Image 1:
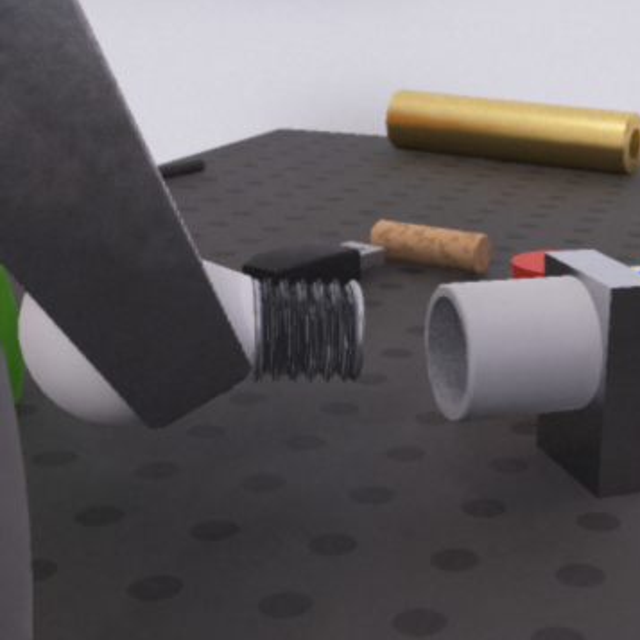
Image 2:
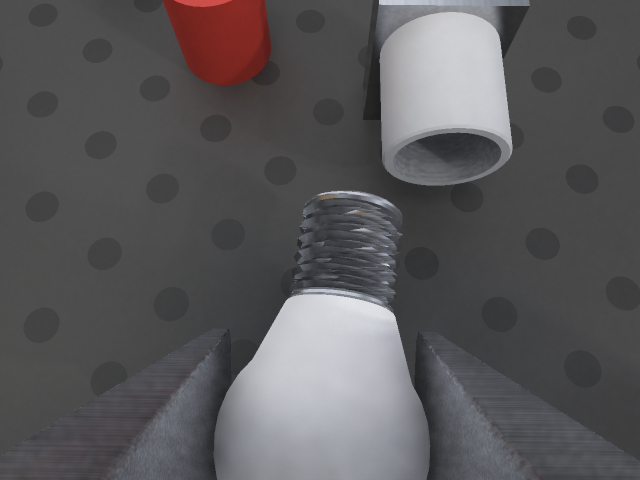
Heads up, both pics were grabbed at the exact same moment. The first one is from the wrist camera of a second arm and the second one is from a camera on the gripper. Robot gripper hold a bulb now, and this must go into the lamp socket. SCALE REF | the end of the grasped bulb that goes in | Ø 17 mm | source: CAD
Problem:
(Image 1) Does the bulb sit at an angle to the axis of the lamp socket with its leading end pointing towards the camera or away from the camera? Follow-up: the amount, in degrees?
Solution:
Towards, 7 degrees

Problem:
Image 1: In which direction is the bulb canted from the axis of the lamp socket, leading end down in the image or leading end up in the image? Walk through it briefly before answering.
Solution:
Leading end at [357, 330]
50 mm back along its center line: [25, 329]
If it were straight, that would be at [25, 356]
The difference has a component of 28.3 px up in the image
At about 6.74 px/mm, that's 28.3 / 6.74 = 4.2 mm
Its back end leans asin(4.2 / 50) = 5° that way, so its leading end points down in the image
So: Down

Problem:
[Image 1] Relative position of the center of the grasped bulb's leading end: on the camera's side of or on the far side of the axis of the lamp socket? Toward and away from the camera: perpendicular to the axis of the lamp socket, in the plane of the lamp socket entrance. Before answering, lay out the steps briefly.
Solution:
Image 1: leading end at [357, 330], lamp socket at [446, 353]
Image 2: leading end at [353, 211], lamp socket at [445, 159]
Let g be the gap along the axis, d the offset away from image 1's camera, and s the offset downward in image 1
s ≈ -4.8 mm
In image 1 it looks 14.2 mm out along the axis: 0.94 g + 0.33 d = 14.2
In image 2 it looks -15.4 mm across the axis (right is positive): -1.0 d + 0.06 s = -15.4
Solving: g = 9.8 mm, d = 15.1 mm
So: Far side
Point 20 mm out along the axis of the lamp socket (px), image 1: [320, 365]
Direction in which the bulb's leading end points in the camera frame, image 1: [0.95, -0.01, 0.31]
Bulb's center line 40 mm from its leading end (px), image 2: [317, 472]
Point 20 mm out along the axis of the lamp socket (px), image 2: [453, 272]
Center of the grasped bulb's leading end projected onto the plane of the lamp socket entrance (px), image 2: [353, 158]
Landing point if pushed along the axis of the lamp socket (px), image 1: [414, 326]
